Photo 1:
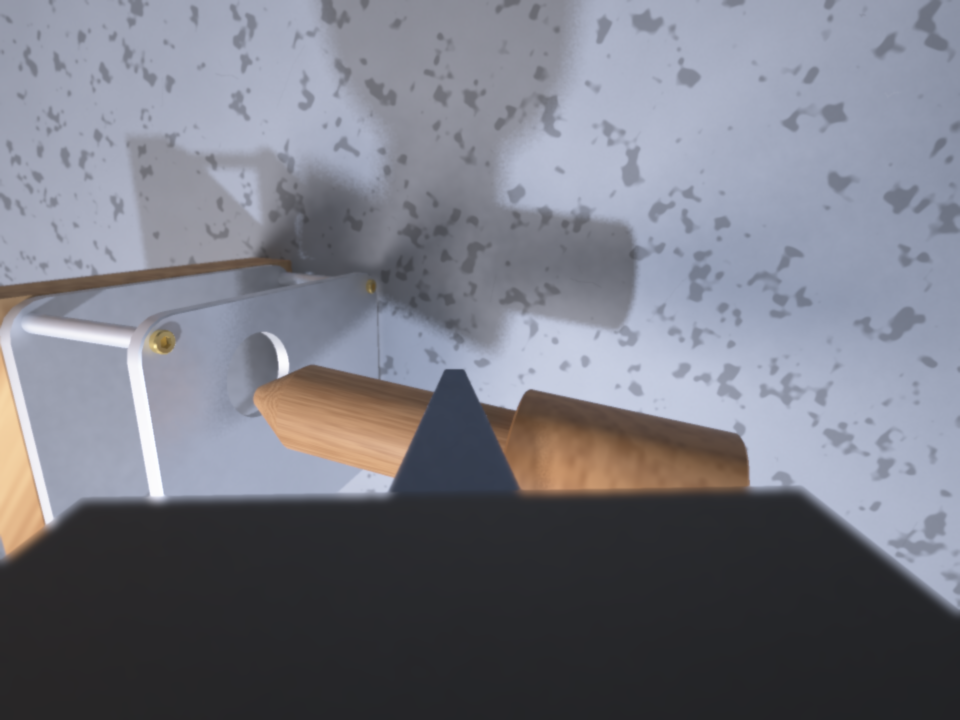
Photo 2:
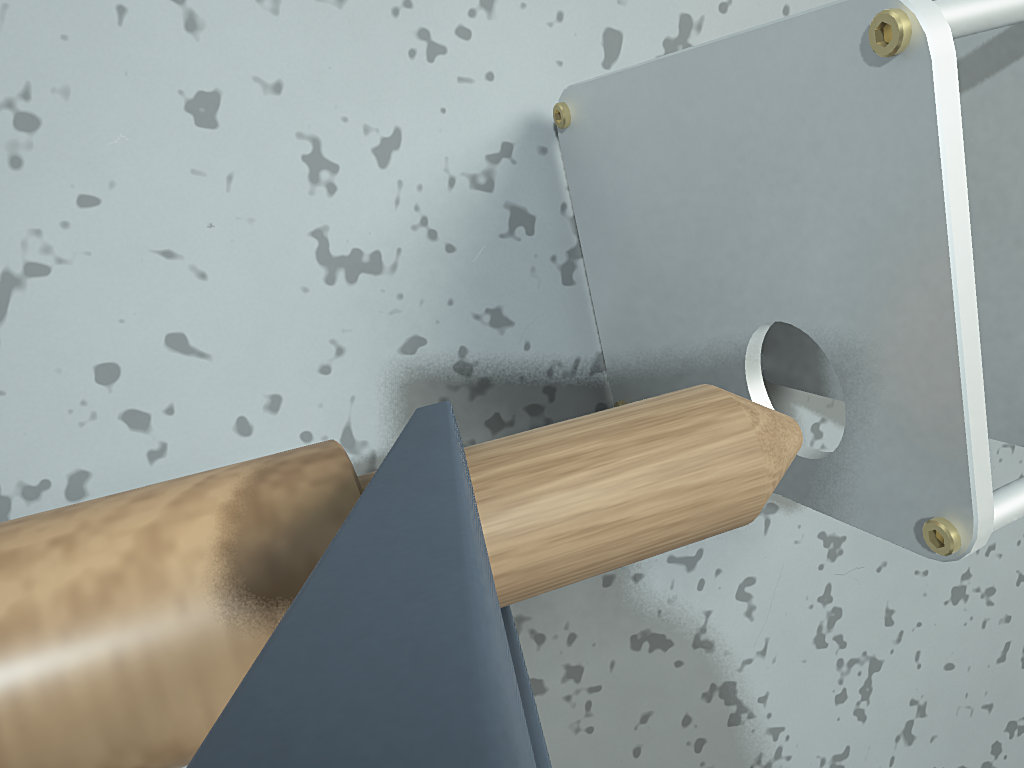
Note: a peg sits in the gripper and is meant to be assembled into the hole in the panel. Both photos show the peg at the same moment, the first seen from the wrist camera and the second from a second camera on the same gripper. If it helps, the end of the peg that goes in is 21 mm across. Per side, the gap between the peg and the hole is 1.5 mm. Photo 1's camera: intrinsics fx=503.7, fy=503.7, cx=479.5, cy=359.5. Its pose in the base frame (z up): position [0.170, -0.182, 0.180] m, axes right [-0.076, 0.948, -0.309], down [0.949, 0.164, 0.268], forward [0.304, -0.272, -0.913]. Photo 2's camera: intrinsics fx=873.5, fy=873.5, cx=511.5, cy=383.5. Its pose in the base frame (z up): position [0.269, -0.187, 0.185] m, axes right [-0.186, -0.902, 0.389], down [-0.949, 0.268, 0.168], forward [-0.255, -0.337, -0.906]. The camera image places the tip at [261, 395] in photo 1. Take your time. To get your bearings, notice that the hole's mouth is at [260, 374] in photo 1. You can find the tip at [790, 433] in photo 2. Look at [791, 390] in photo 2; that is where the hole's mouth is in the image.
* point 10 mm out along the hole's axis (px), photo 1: [290, 379]
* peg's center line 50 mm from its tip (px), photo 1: [449, 443]
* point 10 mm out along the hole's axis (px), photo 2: [743, 409]
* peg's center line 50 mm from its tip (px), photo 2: [476, 528]
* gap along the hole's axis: 0.0119 m
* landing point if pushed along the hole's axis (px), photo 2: [852, 408]
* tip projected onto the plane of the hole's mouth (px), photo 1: [222, 389]
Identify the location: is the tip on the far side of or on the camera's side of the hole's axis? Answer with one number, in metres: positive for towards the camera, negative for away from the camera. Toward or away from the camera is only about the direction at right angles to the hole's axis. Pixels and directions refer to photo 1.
0.0124
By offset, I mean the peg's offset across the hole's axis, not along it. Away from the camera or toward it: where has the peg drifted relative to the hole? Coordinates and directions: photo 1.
Toward it
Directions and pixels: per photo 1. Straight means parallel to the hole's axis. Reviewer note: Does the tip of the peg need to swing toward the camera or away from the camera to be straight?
The tip needs to swing 3° away from the camera.
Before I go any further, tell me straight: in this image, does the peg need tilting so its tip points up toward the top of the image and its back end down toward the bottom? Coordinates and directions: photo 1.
No
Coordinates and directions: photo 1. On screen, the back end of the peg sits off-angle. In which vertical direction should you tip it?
Up
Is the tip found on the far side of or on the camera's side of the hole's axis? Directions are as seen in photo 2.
camera's side
